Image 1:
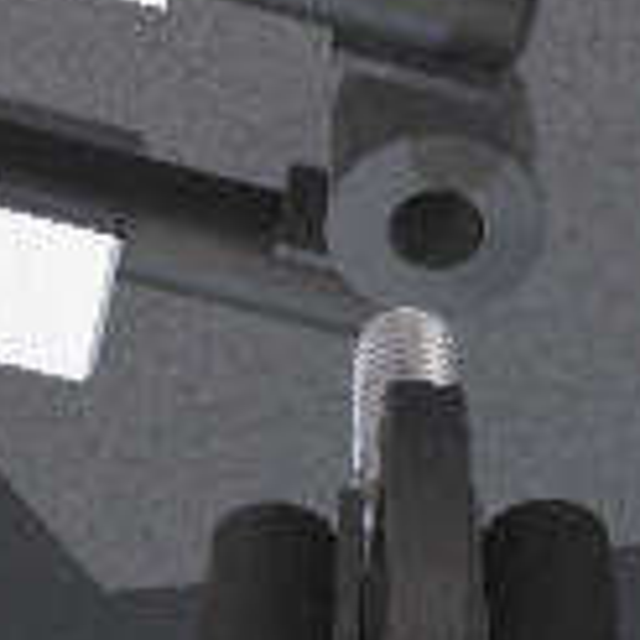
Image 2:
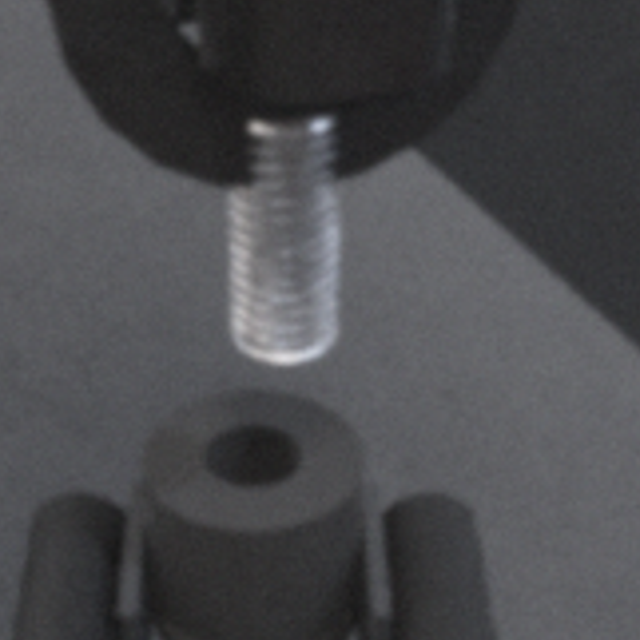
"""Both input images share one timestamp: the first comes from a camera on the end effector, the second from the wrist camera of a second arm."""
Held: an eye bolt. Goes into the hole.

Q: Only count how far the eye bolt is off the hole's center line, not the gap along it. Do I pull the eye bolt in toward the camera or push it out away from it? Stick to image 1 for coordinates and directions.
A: Pull it in toward the camera, 2.2 mm.

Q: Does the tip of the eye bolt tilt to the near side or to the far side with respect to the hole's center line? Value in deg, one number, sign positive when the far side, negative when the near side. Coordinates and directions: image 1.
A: 0
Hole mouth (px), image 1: (436, 230)
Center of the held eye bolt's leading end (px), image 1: (407, 345)
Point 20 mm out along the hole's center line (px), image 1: (440, 348)
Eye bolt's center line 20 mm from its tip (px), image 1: (409, 481)
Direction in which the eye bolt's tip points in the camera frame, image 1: [0.00, -0.65, 0.76]
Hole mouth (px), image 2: (253, 455)
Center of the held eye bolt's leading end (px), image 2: (283, 335)
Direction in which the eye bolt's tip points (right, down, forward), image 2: [0.01, 0.78, 0.62]
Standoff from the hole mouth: 0.0166 m
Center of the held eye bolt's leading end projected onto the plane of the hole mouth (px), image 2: (283, 470)
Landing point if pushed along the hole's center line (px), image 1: (406, 248)
